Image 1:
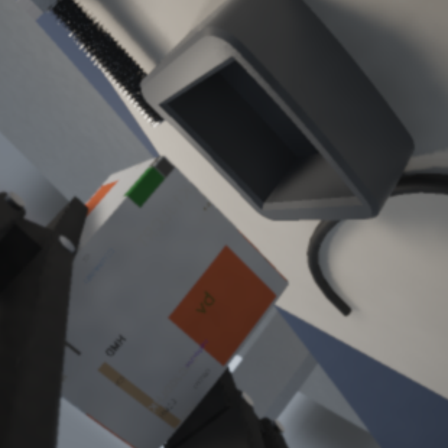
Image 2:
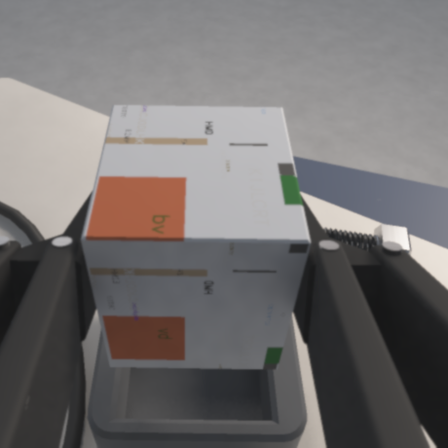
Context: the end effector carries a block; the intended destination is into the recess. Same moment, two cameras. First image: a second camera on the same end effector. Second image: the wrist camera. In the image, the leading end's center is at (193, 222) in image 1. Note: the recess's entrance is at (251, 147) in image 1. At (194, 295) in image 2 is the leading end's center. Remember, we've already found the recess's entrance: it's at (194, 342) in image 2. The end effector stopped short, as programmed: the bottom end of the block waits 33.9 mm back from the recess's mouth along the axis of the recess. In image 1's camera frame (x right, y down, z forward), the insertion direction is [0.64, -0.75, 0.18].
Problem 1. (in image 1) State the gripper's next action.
It's lined up and straight, so guide it straight in.
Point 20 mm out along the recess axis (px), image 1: (217, 190)
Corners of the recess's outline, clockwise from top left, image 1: (163, 107), (234, 62), (355, 200), (261, 206)
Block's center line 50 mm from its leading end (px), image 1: (92, 343)
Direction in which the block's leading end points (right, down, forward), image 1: [0.64, -0.75, 0.18]
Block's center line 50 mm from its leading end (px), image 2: (196, 200)
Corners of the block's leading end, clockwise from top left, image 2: (130, 237), (260, 239), (274, 368), (112, 365)
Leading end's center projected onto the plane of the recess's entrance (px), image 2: (194, 342)
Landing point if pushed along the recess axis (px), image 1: (251, 148)
